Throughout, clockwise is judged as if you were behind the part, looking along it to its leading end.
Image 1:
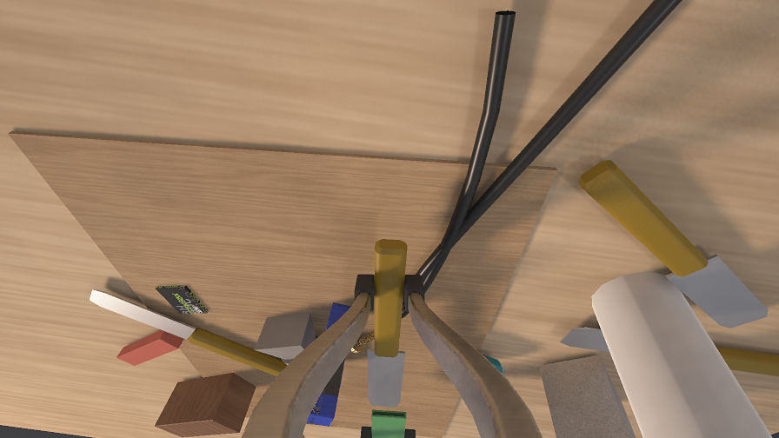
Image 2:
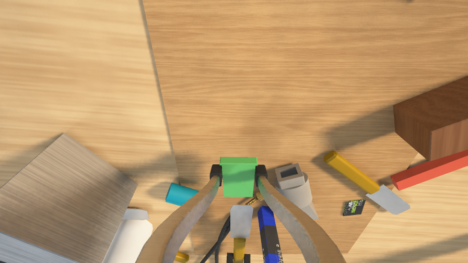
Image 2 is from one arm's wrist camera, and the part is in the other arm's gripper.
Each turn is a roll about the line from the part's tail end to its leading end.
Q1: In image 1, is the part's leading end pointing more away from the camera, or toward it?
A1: away
